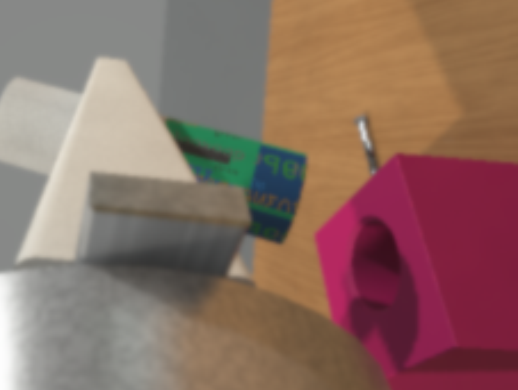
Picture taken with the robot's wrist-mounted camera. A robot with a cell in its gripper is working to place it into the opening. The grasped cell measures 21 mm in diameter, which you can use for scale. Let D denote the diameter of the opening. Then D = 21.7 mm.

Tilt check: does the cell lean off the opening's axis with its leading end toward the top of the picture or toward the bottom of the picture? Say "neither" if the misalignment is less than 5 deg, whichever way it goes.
down

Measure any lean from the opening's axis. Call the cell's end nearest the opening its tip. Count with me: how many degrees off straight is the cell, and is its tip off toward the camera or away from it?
17 degrees, toward the camera.

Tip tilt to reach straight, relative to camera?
17° away from the camera.

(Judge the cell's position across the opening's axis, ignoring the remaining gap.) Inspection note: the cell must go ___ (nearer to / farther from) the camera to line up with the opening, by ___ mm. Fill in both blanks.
Farther from, 13.5 mm

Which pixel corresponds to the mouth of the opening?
[370, 264]

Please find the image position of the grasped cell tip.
[294, 199]

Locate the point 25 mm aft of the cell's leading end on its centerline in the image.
[184, 168]

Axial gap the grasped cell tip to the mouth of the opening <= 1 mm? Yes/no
no

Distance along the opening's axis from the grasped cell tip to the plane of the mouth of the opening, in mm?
25.9 mm

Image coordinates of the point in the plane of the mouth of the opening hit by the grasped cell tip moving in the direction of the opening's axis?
[404, 207]

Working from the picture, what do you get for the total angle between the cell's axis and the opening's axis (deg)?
21
